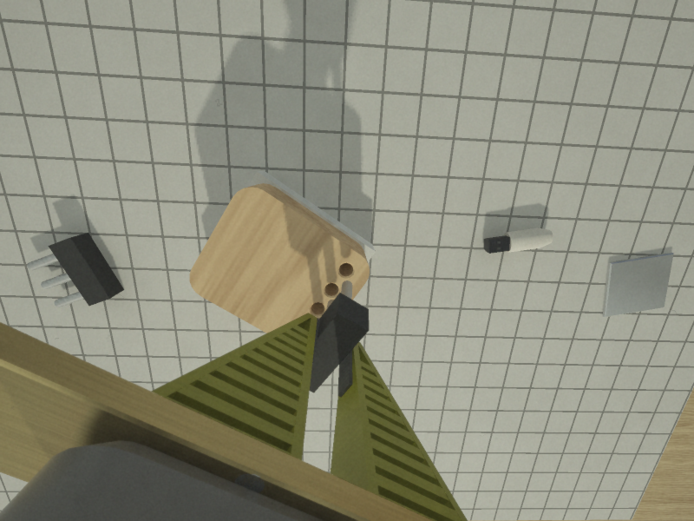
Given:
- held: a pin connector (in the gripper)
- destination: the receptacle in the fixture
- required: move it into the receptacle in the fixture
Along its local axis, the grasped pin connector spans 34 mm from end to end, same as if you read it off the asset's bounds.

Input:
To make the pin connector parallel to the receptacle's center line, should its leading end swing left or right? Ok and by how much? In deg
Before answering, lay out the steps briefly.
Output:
Leading end at (332, 303)
30 mm back along its center line: (326, 347)
If it were straight, that would be at (332, 338)
The difference has a component of 5.8 px left
At about 2.7 px/mm, that's 5.8 / 2.7 = 2.1 mm
Its rear end leans asin(2.1 / 30) = 4° that way, so its leading end points right
So: Left, 4 deg

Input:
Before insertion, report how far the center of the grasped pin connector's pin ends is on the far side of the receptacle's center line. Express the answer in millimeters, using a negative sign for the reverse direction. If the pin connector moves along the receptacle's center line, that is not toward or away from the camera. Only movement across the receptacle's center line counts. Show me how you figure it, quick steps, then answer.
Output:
Leading end at (332, 303), receptacle at (331, 290)
Gap along the axis ≈ 6.0 mm
Pushed straight in, it lands at (332, 298)
Its miss has a component of 8.3 px to the far side
Scale that way ≈ 1.94 px/mm
Offset = 8.3 / 1.94 = 4.3 mm
So: +4.3

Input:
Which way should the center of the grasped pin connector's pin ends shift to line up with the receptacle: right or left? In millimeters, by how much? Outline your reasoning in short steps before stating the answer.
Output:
Leading end at (332, 303), receptacle at (331, 290)
Gap along the axis ≈ 6.0 mm
Pushed straight in, it lands at (332, 298)
Its miss has a component of 1.3 px right
Scale that way ≈ 2.11 px/mm
Offset = 1.3 / 2.11 = 0.6 mm
So: Left, 0.6 mm

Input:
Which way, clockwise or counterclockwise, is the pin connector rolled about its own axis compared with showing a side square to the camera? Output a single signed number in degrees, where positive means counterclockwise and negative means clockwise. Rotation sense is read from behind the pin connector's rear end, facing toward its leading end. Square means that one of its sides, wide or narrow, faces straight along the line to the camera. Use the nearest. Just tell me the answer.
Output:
-25

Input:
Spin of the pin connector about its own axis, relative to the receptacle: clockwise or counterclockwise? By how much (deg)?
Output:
Counterclockwise, 1 deg

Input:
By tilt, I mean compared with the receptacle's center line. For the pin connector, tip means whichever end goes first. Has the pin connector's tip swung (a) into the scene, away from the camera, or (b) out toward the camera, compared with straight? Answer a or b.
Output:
b

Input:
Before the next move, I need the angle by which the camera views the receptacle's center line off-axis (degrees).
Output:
23 deg

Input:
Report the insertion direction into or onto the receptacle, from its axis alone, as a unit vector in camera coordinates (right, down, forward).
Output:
[-0.04, -0.31, 0.95]

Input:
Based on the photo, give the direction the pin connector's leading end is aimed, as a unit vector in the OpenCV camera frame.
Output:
[0.04, -0.44, 0.90]

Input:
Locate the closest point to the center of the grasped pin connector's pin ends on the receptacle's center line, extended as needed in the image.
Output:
(331, 295)

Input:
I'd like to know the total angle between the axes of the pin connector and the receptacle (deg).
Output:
9 deg
